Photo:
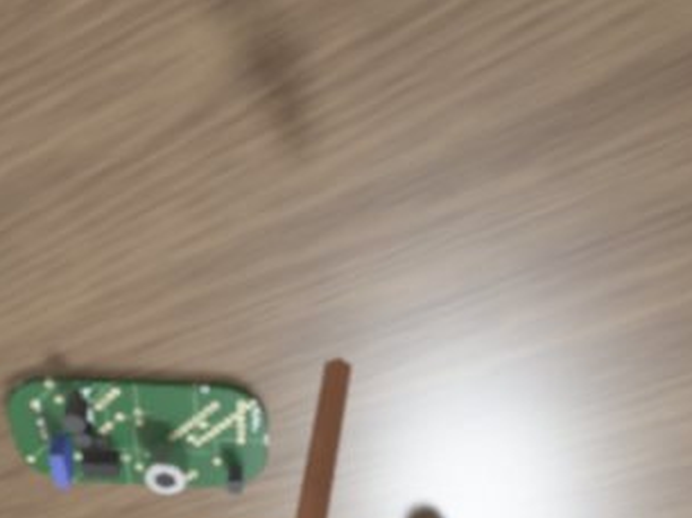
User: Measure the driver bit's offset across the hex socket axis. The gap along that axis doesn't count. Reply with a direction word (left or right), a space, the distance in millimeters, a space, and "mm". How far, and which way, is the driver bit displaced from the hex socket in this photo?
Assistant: right 31.4 mm

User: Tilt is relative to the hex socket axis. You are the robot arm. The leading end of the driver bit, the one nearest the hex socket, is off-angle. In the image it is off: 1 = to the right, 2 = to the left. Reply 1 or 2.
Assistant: 1

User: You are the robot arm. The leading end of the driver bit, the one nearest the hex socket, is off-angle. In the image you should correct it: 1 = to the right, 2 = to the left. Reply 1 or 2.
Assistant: 2

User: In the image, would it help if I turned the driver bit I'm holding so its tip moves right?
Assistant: No

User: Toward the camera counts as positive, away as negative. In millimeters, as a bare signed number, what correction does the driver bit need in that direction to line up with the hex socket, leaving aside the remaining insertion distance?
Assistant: -46.1

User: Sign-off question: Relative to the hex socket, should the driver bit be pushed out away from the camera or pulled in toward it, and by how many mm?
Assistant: Out away from the camera, 46.1 mm
